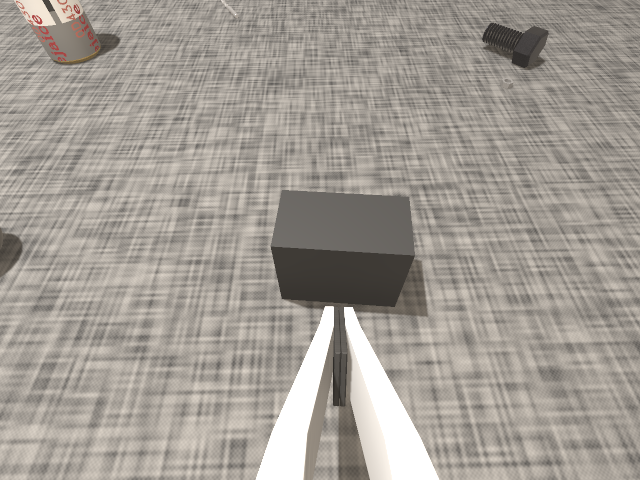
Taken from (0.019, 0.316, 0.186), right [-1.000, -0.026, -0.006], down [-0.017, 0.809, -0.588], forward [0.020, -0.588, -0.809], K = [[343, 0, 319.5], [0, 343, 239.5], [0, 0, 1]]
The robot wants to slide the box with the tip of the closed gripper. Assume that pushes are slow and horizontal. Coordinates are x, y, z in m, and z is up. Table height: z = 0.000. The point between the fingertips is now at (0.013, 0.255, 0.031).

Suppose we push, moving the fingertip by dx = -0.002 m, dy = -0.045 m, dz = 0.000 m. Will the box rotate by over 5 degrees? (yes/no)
no

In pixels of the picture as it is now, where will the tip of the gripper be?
(341, 249)

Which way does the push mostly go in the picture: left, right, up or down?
up
